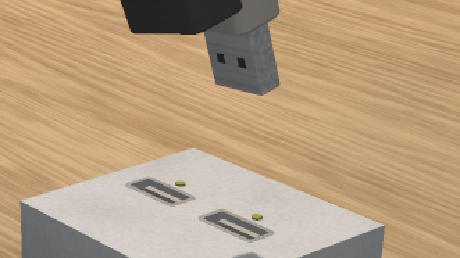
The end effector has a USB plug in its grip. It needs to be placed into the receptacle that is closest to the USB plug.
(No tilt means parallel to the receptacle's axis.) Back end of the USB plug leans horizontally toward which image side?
Left
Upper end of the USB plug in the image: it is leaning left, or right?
left
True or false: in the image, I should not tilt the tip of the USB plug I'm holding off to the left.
False
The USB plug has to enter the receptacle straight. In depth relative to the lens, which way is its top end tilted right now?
Toward the lens
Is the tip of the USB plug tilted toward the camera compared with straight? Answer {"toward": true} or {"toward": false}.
{"toward": false}
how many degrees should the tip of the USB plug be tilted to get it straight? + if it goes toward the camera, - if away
+5.9°
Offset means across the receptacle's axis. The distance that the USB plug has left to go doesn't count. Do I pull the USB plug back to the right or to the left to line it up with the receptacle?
left
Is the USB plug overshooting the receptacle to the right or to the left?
right
